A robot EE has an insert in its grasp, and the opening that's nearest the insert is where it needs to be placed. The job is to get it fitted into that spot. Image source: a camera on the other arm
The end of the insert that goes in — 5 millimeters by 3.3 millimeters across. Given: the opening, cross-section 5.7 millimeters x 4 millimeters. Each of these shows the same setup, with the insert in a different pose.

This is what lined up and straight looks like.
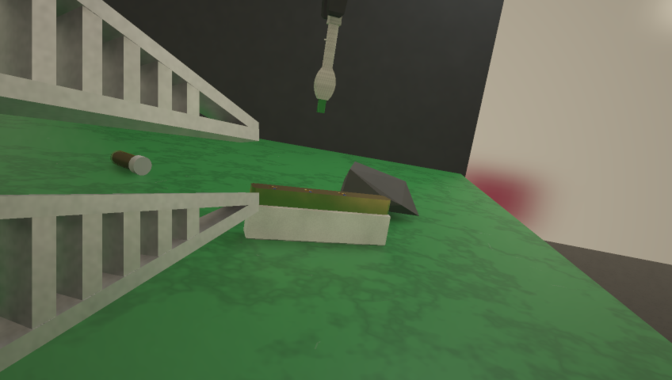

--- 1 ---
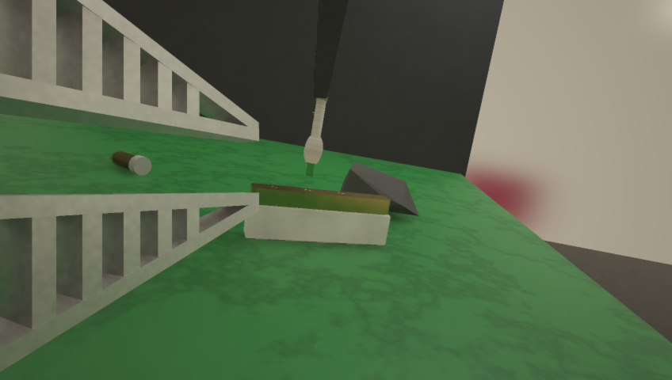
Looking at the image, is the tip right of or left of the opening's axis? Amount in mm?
left, 1 mm
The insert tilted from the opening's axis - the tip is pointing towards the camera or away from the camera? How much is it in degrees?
towards, 21 deg
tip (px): [309, 175]
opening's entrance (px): [308, 190]
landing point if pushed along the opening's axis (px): [307, 189]
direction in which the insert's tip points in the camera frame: [-0.14, 0.97, -0.19]
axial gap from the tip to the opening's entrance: 10 mm

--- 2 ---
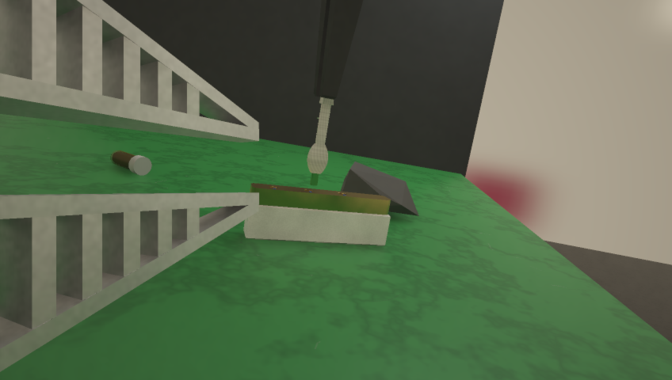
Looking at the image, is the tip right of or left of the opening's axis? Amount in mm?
right, 3 mm
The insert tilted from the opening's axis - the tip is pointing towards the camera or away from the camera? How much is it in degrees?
0 deg
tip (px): [313, 185]
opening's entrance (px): [308, 190]
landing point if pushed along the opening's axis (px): [312, 190]
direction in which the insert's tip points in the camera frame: [-0.16, 0.97, 0.17]
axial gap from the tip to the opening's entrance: 4 mm

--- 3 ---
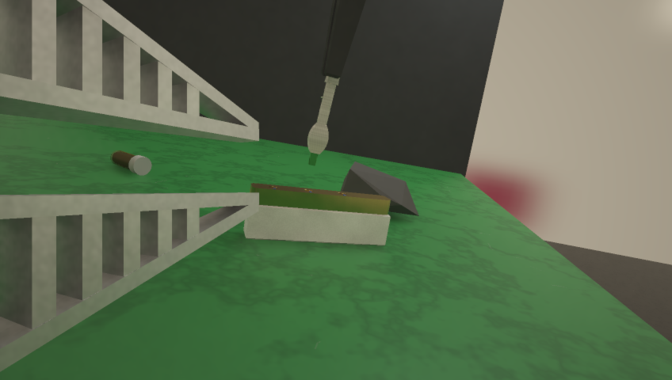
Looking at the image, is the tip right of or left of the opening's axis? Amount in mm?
left, 1 mm
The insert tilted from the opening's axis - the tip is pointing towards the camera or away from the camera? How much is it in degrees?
away, 3 deg
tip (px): [311, 164]
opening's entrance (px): [308, 190]
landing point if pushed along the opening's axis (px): [307, 189]
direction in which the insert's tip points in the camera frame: [-0.25, 0.95, 0.21]
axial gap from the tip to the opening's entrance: 18 mm
